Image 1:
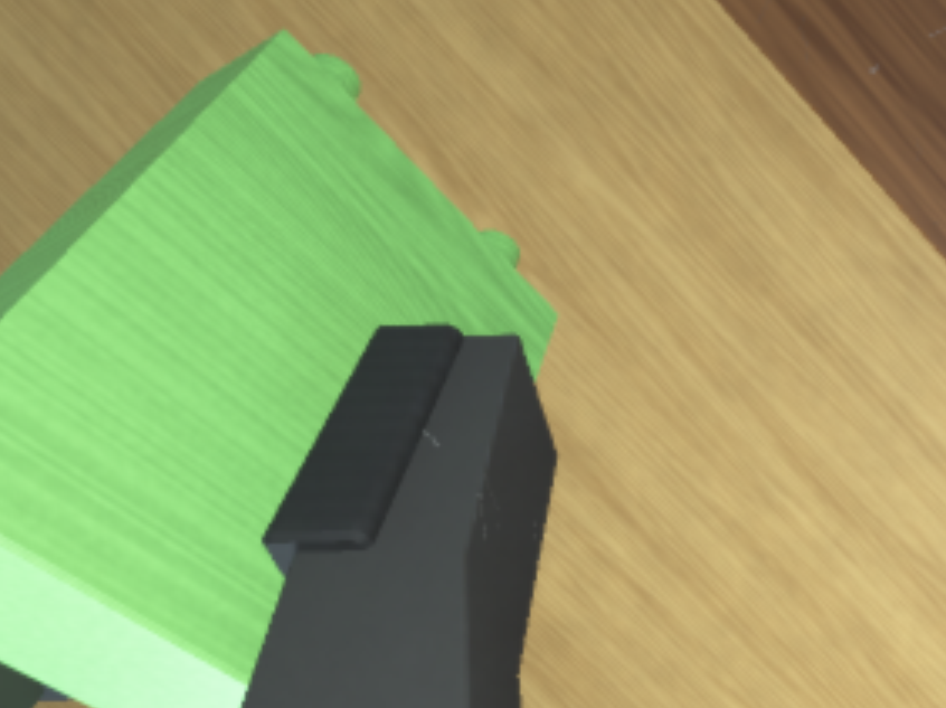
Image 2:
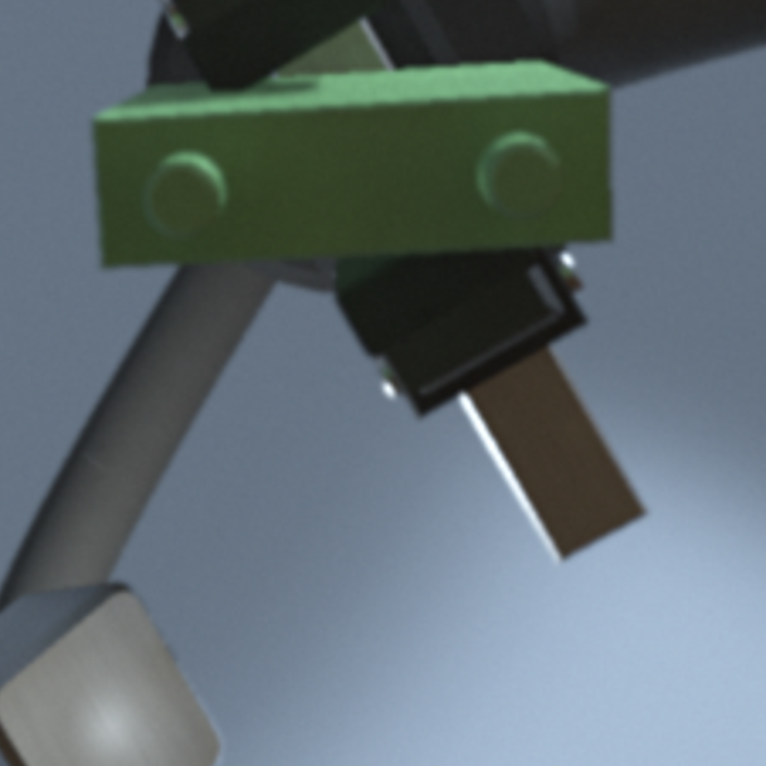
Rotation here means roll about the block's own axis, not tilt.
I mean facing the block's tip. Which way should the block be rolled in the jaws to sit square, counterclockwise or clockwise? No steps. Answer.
Counterclockwise
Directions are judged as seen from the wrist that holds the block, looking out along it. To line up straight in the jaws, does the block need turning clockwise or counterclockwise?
Clockwise
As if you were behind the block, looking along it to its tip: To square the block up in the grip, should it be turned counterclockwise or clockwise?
Clockwise
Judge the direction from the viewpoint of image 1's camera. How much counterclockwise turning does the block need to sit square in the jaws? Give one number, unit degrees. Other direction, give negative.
-28
